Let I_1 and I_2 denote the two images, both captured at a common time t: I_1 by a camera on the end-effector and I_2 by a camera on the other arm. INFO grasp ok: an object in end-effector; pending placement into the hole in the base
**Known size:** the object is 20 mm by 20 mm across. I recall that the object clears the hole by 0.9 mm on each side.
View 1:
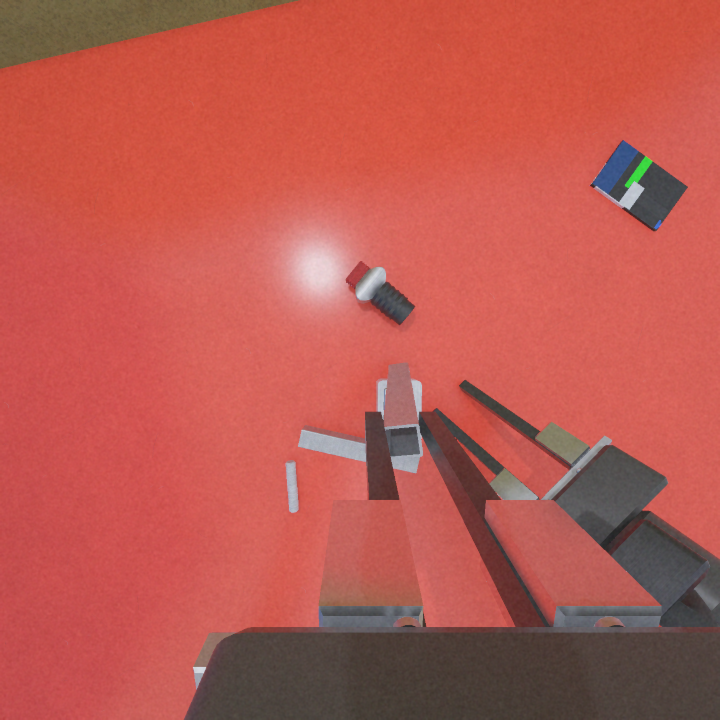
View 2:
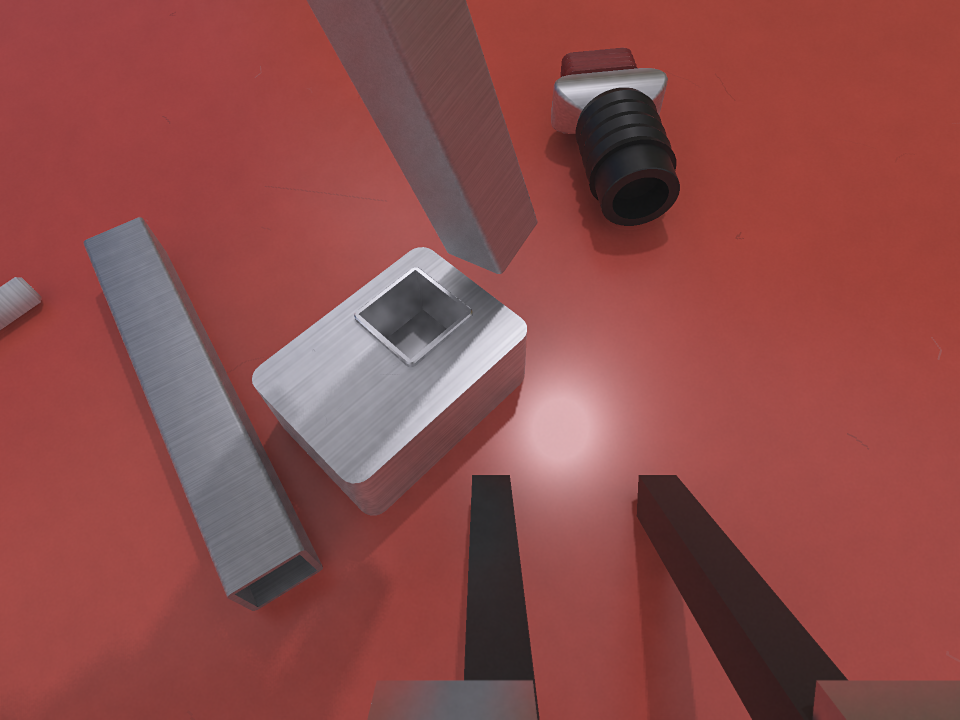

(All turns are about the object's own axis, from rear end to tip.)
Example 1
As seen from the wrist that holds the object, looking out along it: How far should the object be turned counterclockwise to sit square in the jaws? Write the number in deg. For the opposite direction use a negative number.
-10
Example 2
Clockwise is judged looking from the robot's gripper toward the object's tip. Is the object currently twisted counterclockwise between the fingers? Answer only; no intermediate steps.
yes
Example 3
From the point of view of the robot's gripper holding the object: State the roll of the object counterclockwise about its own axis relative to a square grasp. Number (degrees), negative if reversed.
10
